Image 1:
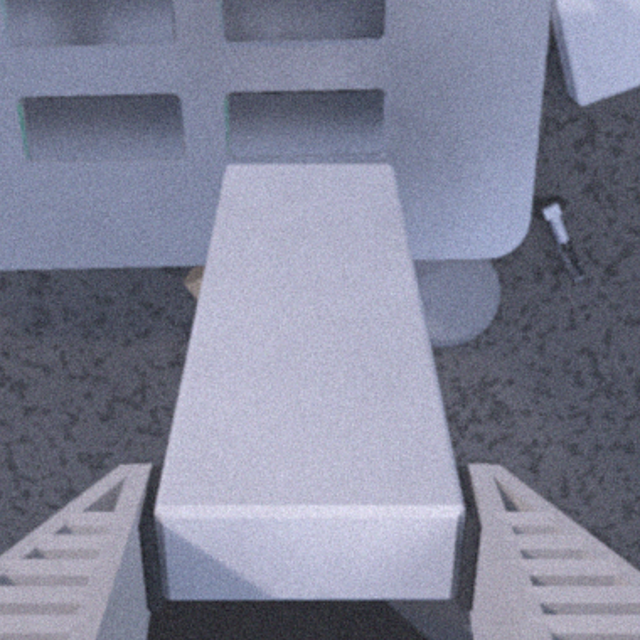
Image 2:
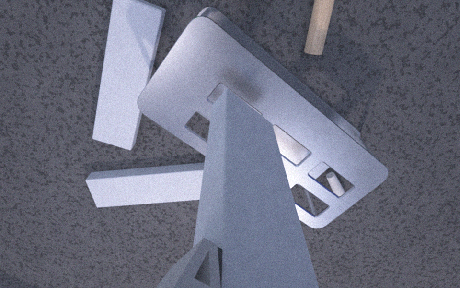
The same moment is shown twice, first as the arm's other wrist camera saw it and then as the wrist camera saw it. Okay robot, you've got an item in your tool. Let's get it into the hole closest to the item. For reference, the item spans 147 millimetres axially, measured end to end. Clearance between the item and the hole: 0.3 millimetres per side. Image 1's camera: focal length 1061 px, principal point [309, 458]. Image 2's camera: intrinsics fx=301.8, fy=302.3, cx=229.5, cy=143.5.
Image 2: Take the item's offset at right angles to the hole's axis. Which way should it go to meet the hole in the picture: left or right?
Left

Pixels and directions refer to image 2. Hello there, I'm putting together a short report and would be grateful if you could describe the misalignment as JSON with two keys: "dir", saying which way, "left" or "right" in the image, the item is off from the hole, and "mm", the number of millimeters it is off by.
{"dir": "right", "mm": 6}

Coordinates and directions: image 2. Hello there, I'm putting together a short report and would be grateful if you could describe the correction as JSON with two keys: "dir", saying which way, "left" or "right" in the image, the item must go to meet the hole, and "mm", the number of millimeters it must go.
{"dir": "left", "mm": 6}

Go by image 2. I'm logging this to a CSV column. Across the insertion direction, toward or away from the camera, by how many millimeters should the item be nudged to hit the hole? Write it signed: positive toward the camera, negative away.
-7

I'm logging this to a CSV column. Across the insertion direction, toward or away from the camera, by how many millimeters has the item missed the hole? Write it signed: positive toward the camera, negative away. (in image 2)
7
